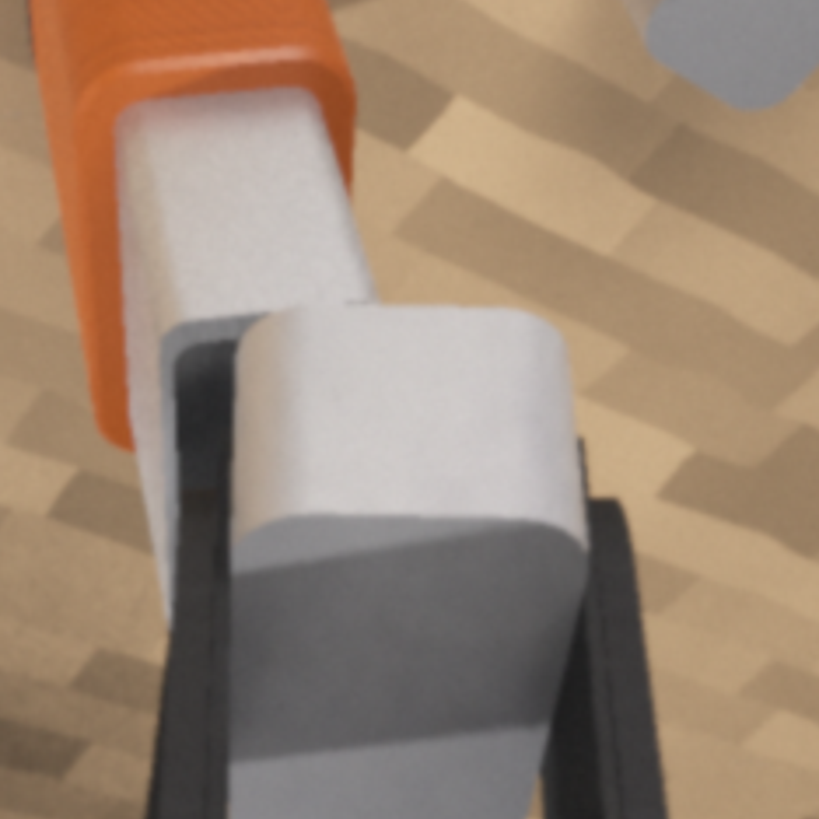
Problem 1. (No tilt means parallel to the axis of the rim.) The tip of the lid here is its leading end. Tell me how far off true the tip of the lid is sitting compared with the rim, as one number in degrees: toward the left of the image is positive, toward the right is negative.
-11°
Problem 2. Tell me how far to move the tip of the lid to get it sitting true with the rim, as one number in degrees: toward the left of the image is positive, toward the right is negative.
11°
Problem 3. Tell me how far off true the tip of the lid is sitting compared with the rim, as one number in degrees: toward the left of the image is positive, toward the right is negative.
-11°
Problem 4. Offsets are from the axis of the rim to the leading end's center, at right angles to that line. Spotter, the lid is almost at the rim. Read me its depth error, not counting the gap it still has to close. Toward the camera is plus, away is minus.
+4.6 mm
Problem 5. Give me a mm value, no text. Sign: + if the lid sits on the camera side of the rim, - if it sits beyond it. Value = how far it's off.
4.6
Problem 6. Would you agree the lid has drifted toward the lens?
Yes
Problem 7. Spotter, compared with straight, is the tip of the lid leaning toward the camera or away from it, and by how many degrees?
Toward the camera, 3°
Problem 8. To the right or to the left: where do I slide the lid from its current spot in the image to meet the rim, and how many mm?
To the left, 7.6 mm
